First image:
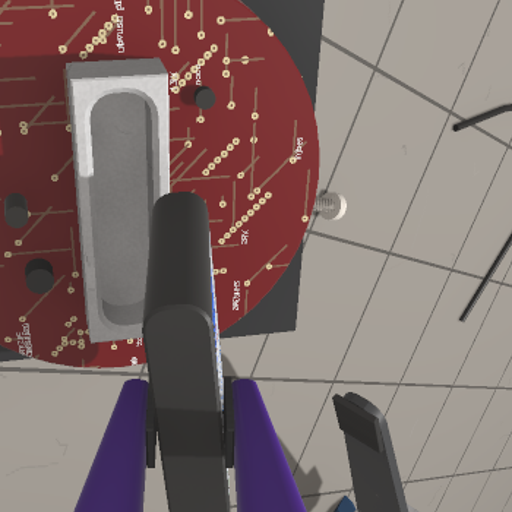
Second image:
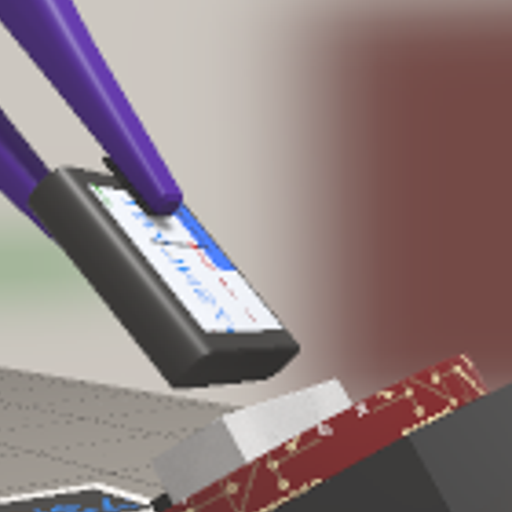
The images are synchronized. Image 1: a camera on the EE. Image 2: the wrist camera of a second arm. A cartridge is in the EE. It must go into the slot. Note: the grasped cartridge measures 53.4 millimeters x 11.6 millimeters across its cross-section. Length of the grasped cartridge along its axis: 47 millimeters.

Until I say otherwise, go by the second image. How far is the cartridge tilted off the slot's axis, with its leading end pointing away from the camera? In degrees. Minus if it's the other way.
-6

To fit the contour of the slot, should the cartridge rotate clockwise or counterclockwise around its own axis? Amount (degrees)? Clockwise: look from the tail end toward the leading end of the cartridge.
clockwise, 5°

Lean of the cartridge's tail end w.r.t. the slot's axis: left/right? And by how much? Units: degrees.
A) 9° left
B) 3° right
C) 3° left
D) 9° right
A

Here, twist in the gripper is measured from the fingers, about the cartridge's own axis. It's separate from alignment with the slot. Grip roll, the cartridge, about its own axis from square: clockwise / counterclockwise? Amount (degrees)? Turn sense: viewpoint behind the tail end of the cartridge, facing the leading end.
counterclockwise, 5°

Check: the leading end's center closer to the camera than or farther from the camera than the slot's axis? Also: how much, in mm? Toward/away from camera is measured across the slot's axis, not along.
closer, 21.5 mm

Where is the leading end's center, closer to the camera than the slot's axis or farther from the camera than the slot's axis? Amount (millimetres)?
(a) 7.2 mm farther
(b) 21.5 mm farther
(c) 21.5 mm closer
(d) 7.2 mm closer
c
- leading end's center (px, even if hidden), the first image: [190, 304]
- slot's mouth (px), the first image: [126, 221]
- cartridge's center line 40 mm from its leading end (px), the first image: [190, 412]
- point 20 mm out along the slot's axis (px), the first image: [139, 265]
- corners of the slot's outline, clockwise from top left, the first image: [88, 96], [152, 92], [157, 324], [104, 330]
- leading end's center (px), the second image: [242, 368]
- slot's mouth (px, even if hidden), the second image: [250, 416]
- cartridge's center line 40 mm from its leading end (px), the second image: [124, 221]
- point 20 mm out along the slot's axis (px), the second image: [206, 337]
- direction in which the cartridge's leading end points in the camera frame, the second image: [0.61, 0.78, -0.16]
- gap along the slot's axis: 7.4 mm
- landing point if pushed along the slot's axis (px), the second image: [260, 399]
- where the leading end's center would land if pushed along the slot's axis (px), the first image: [184, 287]

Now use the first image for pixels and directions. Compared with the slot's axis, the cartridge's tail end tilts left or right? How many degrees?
left, 10°
